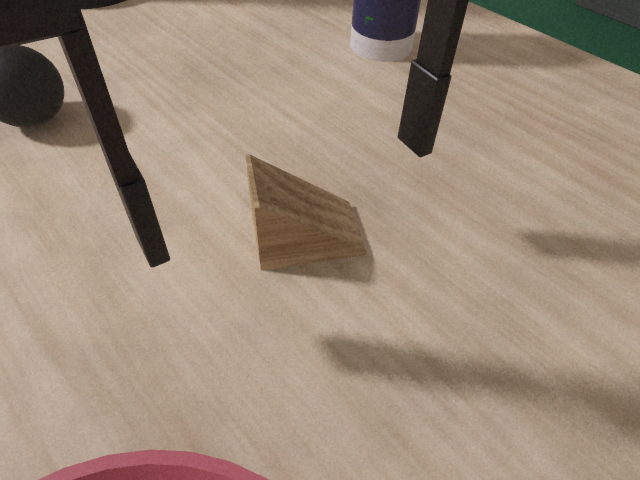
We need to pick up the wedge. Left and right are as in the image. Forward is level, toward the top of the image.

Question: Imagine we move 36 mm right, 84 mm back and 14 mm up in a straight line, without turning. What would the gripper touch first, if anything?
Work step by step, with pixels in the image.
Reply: Path of the gripper's tip: (298, 191) to (443, 402)
Height above the table: 50 mm to 64 mm
Nothing is in the way.
Answer: Nothing
